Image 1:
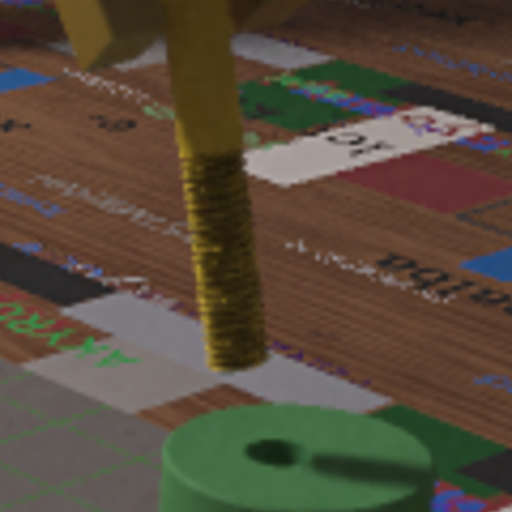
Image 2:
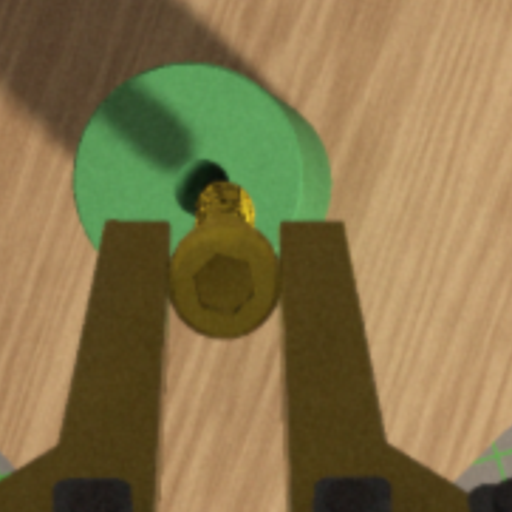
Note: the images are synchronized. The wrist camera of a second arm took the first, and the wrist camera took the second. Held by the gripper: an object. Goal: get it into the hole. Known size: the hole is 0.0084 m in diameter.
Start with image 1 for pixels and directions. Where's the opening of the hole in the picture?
(277, 453)
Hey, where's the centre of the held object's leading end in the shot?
(238, 362)
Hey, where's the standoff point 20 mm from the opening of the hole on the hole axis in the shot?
(291, 301)
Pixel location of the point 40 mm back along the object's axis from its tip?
(198, 38)
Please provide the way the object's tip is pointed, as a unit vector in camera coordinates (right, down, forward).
[0.16, 0.91, 0.38]
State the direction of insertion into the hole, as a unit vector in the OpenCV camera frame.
[-0.02, 0.88, 0.47]
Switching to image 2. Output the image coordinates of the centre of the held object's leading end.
(225, 208)
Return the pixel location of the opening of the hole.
(202, 188)
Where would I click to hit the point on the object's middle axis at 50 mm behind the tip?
(224, 281)
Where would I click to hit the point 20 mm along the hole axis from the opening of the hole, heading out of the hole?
(180, 186)
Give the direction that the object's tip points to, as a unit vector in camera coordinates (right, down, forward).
[-0.06, -0.07, 1.00]
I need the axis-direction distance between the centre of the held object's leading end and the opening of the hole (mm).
11.7 mm
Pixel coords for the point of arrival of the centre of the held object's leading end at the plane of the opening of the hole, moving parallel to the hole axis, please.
(235, 208)
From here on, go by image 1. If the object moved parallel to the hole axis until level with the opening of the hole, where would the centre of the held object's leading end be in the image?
(231, 449)
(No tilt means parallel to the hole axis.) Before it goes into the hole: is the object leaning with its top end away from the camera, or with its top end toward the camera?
away
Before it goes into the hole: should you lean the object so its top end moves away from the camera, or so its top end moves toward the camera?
toward
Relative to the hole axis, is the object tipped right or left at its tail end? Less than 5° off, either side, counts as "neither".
left
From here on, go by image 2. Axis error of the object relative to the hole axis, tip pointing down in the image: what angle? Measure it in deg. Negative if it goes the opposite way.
-9
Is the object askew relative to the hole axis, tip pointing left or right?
left
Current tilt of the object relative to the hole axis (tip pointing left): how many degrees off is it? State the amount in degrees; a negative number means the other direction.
7
